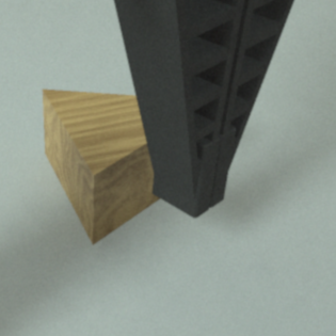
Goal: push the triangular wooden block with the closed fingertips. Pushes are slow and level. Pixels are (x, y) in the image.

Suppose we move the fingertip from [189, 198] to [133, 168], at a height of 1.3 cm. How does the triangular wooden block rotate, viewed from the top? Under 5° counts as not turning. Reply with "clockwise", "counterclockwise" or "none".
none
